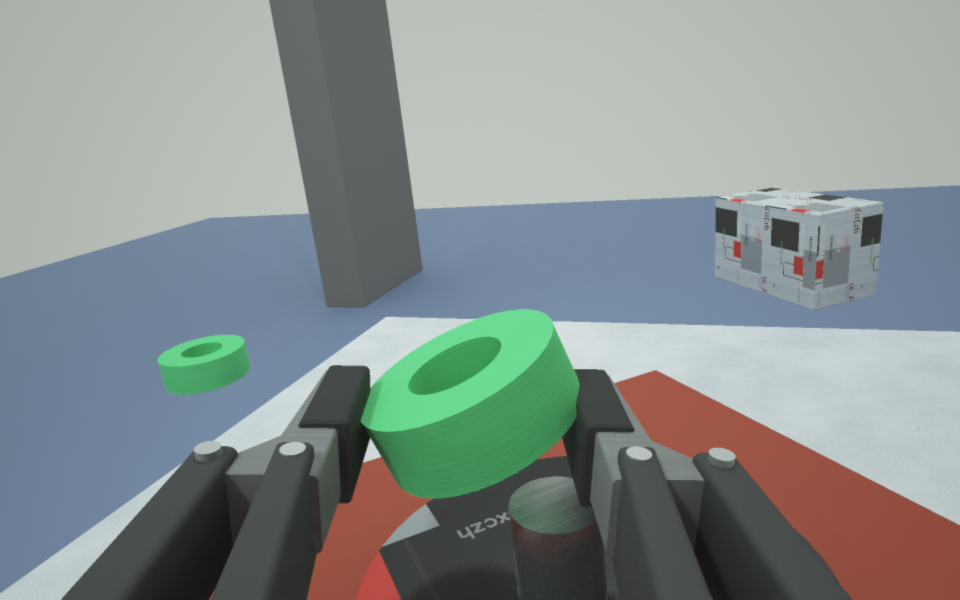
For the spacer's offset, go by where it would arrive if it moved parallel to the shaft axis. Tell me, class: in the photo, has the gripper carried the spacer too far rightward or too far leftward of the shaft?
It has carried it too far leftward.
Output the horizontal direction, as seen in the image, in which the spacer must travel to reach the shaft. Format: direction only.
right
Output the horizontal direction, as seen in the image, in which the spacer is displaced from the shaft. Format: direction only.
left
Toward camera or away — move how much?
10.0 mm toward the camera.
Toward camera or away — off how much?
10.0 mm away from the camera.
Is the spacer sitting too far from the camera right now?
Yes
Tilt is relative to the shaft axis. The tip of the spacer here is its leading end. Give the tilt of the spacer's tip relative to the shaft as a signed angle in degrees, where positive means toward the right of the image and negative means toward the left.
+18.7°
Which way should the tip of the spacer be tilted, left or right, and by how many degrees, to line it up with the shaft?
Left, 18.7 degrees
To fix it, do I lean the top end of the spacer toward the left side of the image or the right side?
Right side
